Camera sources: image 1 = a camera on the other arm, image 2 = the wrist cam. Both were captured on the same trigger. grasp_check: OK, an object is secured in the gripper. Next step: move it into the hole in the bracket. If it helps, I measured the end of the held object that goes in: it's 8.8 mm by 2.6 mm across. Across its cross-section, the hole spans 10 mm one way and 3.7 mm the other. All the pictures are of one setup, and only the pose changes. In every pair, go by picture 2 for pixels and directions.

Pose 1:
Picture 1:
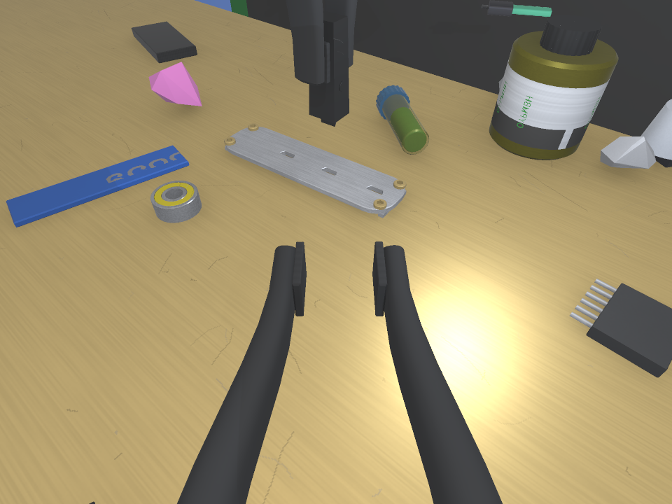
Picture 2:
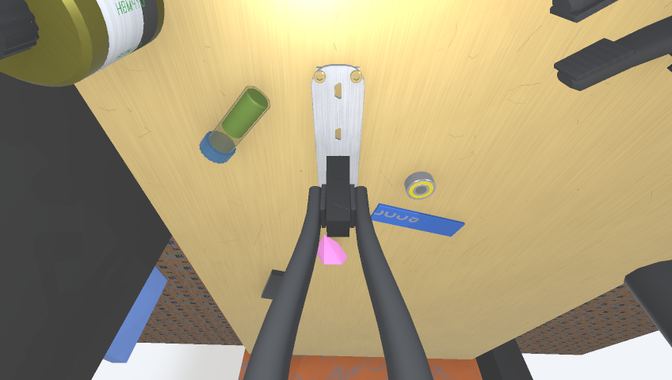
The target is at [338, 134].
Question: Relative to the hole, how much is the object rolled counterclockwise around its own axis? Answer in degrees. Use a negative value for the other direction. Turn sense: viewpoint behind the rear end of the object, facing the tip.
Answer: 0
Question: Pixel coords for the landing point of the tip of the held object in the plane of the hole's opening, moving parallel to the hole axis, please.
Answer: [338, 134]
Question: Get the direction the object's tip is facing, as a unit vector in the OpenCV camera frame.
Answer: [0.01, -0.71, 0.71]
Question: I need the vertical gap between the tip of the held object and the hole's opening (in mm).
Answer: 29 mm

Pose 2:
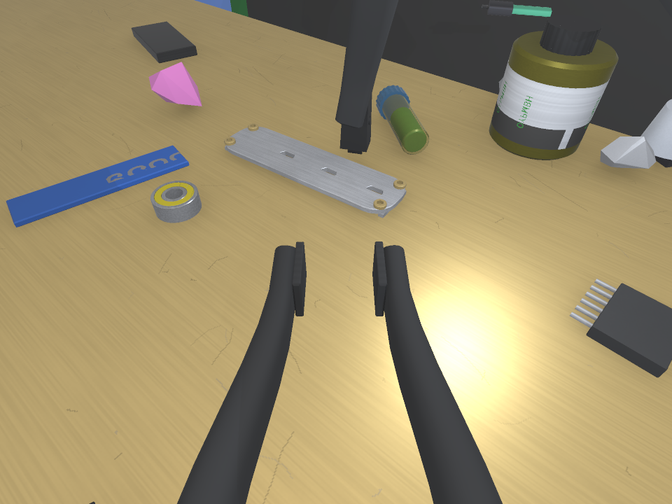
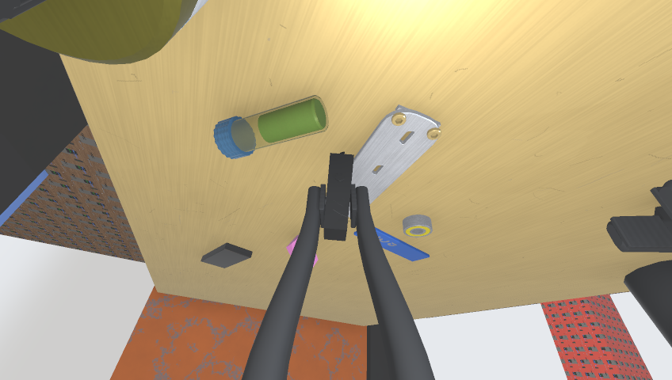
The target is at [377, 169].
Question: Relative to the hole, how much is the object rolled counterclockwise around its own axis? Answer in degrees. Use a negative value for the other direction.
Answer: 21
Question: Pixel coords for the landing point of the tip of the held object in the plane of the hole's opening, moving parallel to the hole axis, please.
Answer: [342, 156]
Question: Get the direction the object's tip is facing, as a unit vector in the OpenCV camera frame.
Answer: [0.08, -0.82, 0.57]
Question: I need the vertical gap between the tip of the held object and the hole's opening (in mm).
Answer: 0 mm

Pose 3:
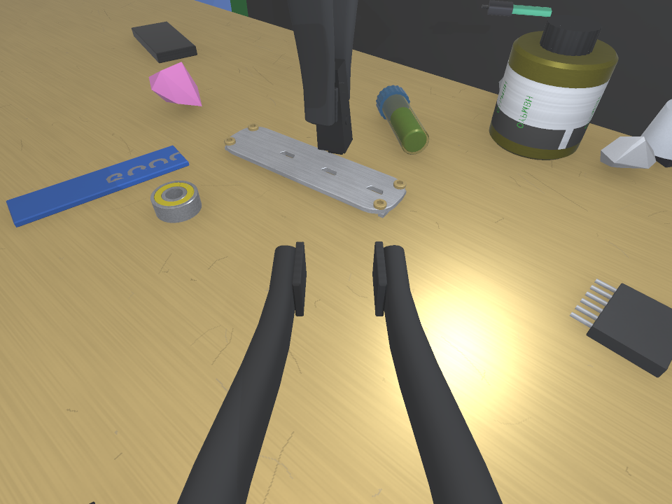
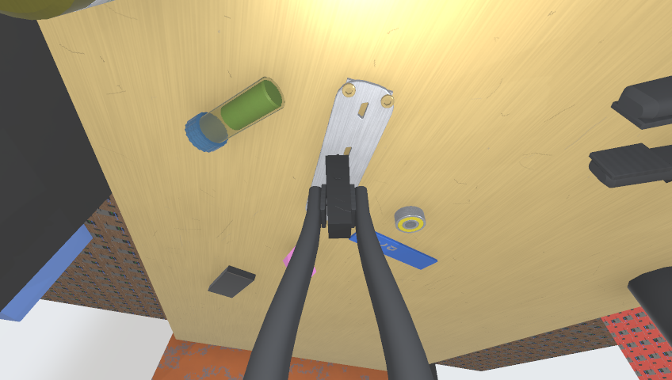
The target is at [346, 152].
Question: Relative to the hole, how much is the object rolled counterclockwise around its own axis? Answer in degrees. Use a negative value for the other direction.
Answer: 15
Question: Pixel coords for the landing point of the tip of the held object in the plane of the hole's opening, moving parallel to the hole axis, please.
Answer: [337, 150]
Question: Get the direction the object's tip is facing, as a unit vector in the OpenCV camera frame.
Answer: [-0.02, -0.75, 0.66]
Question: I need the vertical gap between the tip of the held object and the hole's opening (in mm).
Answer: 9 mm
